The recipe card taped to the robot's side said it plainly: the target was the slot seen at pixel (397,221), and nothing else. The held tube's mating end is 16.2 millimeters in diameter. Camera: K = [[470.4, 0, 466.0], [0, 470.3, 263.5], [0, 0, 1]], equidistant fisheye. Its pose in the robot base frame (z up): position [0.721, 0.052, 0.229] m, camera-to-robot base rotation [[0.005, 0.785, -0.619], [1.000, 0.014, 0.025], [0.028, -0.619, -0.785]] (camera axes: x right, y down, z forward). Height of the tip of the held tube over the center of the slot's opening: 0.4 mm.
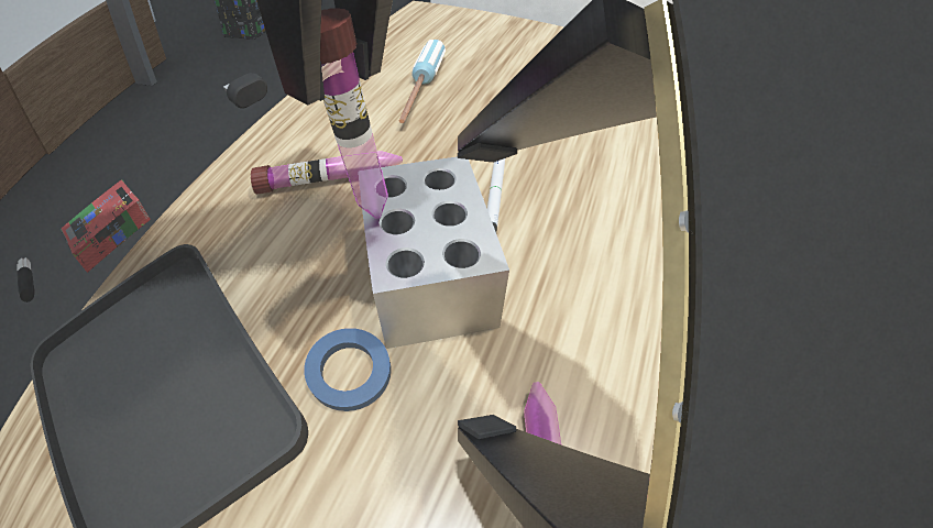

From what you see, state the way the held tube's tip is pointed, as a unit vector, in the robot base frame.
[-0.09, 0.07, -0.99]
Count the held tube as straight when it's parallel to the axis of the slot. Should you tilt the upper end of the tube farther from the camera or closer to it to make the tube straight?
farther
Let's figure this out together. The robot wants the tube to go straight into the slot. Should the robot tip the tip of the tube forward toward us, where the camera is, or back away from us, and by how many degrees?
Forward toward us, 4.1 degrees.
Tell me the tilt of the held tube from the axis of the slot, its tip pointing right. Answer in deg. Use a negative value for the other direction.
5.0
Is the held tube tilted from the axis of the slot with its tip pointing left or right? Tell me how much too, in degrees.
right, 5.0°
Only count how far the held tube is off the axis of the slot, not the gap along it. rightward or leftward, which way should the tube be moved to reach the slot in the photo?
rightward
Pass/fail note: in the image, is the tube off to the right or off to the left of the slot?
Off to the left
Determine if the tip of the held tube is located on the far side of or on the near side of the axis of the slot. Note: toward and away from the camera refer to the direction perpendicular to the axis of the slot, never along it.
far side
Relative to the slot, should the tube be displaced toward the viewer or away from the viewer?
Toward the viewer
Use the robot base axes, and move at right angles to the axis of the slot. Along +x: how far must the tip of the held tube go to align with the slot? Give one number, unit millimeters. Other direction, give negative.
3.7
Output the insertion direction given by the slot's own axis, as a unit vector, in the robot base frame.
[0.00, 0.00, -1.00]
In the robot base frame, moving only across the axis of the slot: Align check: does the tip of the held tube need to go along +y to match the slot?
yes
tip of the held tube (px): x=377, y=215
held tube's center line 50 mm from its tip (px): x=356, y=145
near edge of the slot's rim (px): x=399, y=233
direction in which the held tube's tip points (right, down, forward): [0.04, 0.55, 0.84]
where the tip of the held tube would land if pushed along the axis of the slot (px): x=377, y=216
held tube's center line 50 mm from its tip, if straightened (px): x=365, y=138
